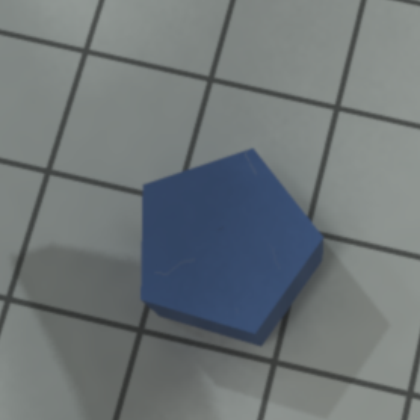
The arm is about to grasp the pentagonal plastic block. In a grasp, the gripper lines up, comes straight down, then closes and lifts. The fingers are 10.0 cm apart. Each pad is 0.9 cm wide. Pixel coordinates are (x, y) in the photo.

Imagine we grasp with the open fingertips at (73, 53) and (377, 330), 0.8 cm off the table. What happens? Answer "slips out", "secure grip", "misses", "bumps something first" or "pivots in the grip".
secure grip
